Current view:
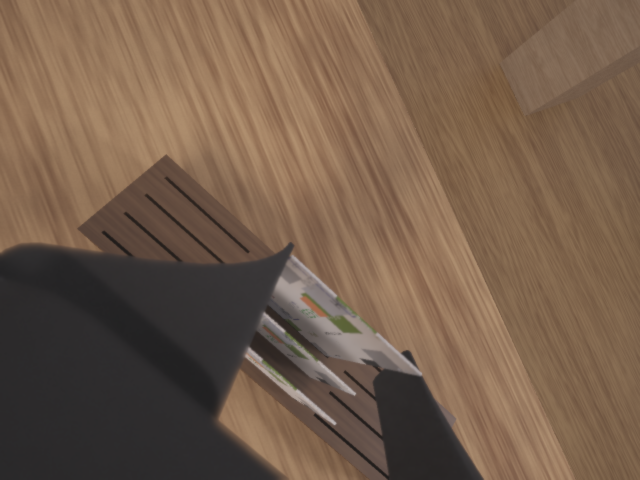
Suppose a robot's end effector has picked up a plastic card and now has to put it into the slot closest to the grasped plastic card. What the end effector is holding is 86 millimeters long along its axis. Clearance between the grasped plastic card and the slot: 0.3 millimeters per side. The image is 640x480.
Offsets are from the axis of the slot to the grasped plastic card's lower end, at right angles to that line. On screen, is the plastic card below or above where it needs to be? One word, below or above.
above
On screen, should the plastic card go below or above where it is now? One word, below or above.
below
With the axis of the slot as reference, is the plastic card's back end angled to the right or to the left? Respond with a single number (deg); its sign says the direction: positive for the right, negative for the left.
0
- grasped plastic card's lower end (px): (286, 320)
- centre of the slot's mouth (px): (289, 322)
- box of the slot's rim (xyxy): [248, 285, 328, 357]
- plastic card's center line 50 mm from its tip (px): (319, 318)
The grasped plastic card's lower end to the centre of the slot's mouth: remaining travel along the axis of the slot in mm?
Can't tell exactly from nearly end-on: roughly 0 to 8 mm. A side view would settle it.
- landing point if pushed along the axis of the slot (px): (286, 320)
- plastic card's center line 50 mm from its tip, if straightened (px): (319, 318)
